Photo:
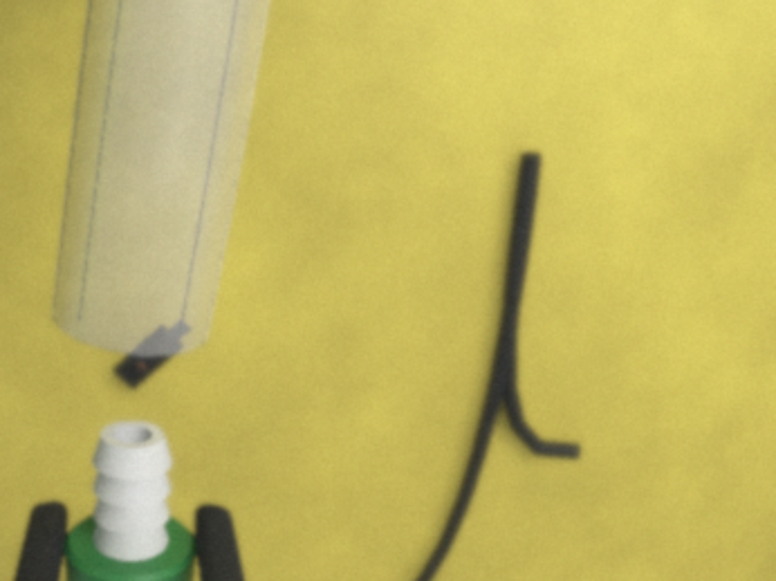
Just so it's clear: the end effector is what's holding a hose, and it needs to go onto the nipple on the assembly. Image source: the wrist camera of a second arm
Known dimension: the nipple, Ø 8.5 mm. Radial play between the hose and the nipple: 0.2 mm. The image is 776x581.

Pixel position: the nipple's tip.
[132, 434]
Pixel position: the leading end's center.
[129, 324]
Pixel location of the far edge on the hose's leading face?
[130, 298]
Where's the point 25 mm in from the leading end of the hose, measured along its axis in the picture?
[174, 29]
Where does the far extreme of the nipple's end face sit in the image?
[132, 421]
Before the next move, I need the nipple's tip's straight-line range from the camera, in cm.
7.8 cm
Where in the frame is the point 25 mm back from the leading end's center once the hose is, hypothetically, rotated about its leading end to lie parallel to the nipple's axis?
[131, 27]
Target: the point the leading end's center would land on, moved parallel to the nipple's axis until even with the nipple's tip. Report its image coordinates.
[127, 475]
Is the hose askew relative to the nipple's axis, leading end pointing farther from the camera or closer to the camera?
farther
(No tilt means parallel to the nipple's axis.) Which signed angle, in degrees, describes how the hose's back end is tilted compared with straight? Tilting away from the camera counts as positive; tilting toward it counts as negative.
-4°
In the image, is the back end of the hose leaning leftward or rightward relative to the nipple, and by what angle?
Rightward, 7°
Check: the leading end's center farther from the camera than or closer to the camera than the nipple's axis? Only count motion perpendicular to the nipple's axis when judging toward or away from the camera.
closer
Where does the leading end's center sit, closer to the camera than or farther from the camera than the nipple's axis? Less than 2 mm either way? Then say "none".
closer
